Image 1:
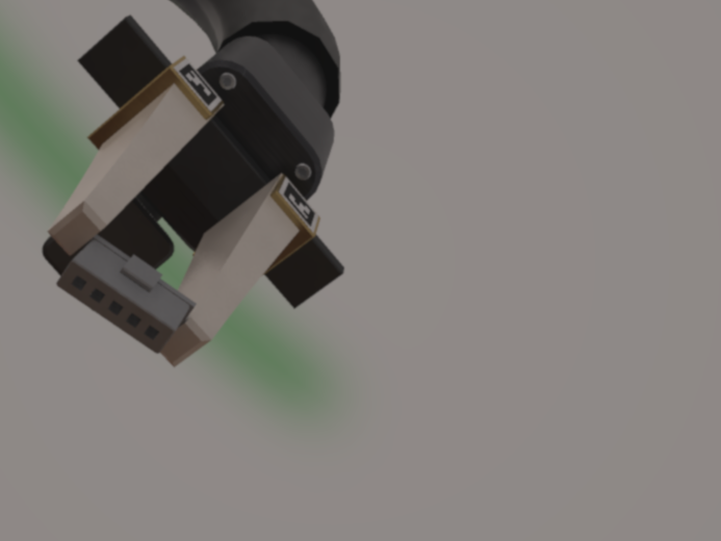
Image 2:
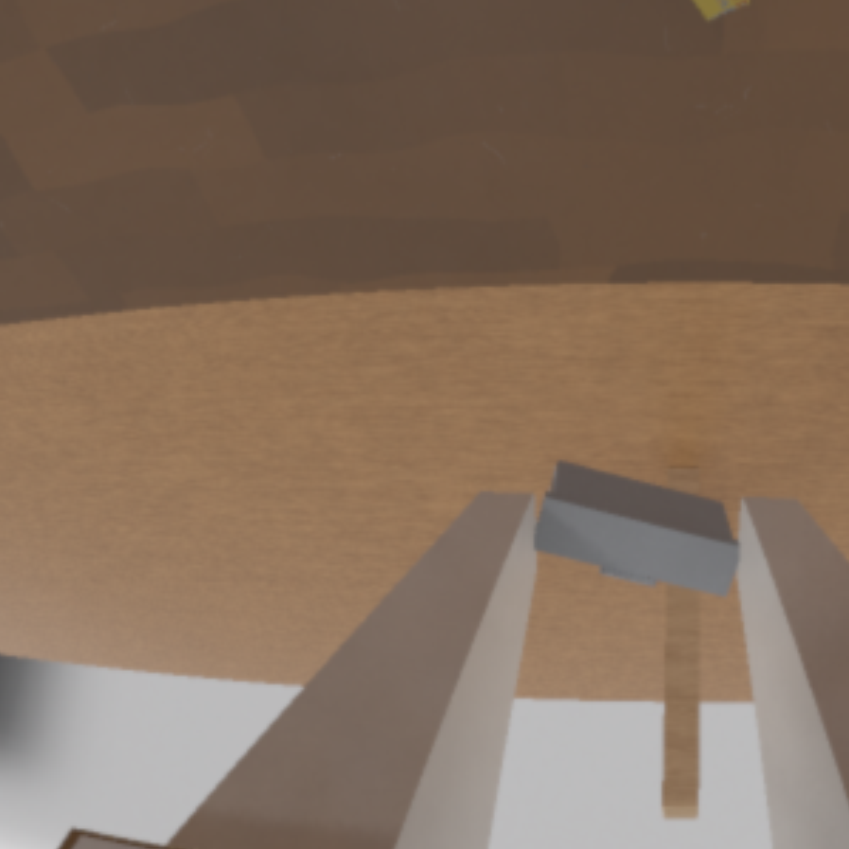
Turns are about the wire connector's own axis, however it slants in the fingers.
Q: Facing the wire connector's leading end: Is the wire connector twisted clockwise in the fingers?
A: no

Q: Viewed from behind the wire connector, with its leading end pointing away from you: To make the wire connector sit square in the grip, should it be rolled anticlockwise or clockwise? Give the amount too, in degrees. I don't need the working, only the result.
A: anticlockwise, 15 deg

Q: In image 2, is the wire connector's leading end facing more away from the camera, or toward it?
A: away

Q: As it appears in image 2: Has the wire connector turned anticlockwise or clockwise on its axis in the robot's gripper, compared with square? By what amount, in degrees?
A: clockwise, 15 deg
